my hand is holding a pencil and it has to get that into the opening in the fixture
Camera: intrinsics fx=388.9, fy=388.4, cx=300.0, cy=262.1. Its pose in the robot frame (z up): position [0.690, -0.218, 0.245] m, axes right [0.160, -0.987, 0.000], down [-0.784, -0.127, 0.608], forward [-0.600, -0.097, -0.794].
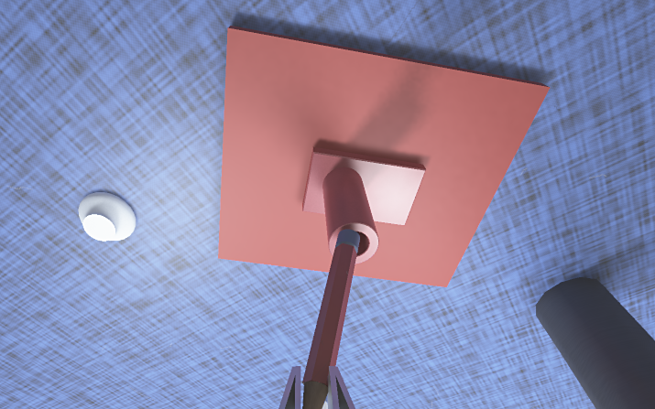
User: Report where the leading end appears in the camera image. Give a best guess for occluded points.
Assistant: (349, 235)
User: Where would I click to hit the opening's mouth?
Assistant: (353, 244)
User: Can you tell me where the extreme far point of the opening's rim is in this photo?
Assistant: (355, 256)
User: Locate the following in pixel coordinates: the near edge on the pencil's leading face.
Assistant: (347, 229)
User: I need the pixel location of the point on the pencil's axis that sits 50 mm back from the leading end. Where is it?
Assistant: (330, 321)
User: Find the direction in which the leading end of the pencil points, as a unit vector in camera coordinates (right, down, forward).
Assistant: [0.23, -0.74, 0.63]
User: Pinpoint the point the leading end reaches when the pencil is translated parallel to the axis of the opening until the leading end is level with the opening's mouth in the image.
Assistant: (348, 234)
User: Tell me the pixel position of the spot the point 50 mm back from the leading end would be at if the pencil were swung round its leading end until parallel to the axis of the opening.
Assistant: (362, 307)
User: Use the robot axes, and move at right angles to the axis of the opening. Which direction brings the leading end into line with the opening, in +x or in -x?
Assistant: -x
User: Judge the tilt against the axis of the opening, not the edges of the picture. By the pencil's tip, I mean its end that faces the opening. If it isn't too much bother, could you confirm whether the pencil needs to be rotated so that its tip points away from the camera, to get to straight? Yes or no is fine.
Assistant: Yes
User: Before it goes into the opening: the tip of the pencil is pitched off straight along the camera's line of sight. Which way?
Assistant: Toward the lens
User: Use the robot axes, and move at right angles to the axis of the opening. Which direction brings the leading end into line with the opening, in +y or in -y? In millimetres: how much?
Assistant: -y, 4 mm
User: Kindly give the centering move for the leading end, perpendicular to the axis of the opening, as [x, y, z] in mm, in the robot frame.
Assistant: [-5.7, -3.8, 0.0]
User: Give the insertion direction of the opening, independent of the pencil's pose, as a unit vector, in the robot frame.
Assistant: [0.00, 0.00, -1.00]
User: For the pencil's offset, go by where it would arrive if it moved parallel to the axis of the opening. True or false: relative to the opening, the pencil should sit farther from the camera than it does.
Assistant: True
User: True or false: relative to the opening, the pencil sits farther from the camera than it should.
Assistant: False
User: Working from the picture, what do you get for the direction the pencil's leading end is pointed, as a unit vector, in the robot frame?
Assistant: [0.24, -0.19, -0.95]
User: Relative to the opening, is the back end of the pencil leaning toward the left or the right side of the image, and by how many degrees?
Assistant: Toward the left side, 16 degrees
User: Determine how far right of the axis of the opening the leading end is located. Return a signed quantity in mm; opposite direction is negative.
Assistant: -1
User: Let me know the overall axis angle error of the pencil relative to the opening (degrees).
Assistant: 18°
